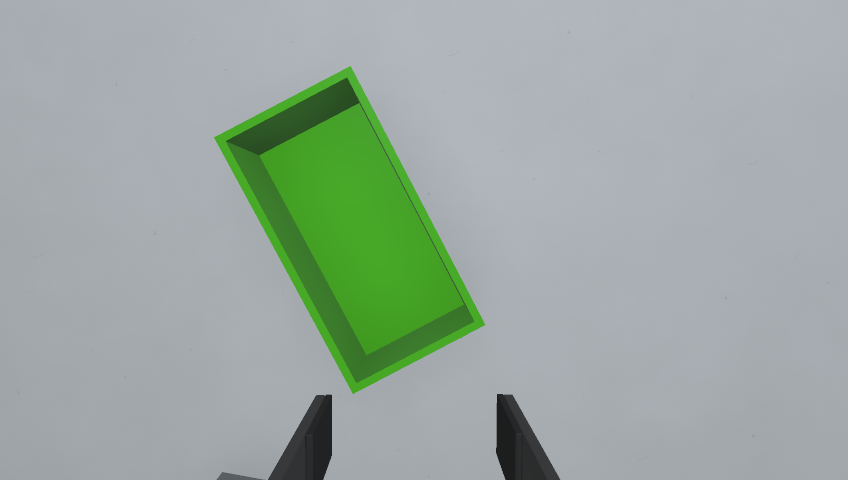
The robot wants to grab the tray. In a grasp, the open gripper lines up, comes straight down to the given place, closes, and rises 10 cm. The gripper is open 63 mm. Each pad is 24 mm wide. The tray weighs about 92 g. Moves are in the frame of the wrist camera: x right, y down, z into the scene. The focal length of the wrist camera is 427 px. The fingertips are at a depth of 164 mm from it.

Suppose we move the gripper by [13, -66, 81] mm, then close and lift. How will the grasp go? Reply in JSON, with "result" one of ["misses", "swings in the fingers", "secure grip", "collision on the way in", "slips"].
{"result": "secure grip"}

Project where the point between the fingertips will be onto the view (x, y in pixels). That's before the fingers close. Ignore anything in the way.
[439, 248]

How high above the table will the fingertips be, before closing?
8 mm
